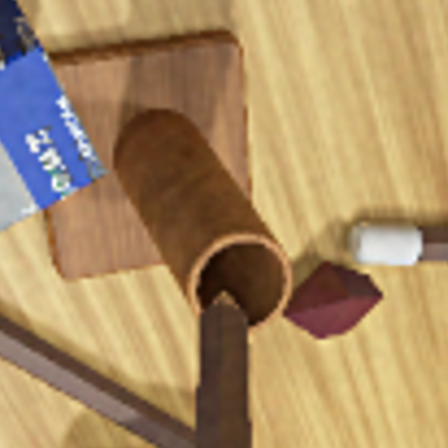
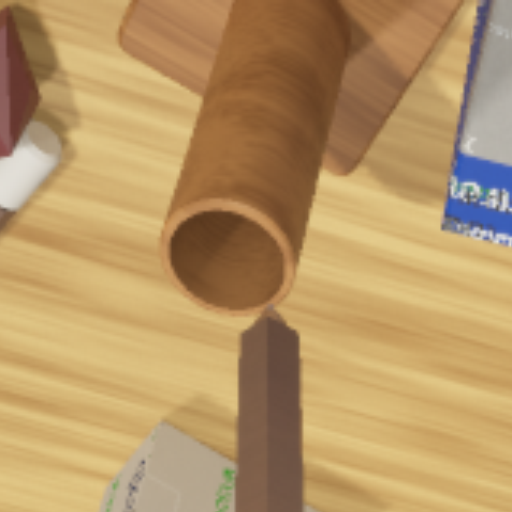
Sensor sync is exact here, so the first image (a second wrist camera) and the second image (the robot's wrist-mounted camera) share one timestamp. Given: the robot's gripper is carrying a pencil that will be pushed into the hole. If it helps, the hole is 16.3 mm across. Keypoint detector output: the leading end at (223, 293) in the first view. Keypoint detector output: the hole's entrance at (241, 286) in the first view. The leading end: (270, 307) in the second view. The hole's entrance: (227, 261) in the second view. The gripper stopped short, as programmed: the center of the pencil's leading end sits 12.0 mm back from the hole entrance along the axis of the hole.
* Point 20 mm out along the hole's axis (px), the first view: (276, 341)
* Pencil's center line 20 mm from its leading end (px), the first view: (224, 352)
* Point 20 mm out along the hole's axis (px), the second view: (201, 357)
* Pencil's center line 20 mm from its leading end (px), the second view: (270, 380)
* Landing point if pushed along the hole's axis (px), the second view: (284, 250)
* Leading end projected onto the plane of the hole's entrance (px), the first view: (204, 261)
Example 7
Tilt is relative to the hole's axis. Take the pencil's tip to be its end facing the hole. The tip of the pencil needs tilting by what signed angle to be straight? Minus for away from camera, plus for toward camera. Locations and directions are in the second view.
+15°
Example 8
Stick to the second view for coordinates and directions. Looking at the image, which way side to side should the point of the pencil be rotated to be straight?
Right
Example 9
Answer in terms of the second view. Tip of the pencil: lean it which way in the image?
Right
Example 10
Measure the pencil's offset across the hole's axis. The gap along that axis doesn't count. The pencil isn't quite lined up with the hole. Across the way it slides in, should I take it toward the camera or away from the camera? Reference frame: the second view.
away
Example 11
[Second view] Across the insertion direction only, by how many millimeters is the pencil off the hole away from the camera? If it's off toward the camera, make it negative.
-4.7 mm
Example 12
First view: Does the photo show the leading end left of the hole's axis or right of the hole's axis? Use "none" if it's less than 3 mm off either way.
Left
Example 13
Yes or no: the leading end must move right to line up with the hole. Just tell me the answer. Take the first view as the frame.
Yes
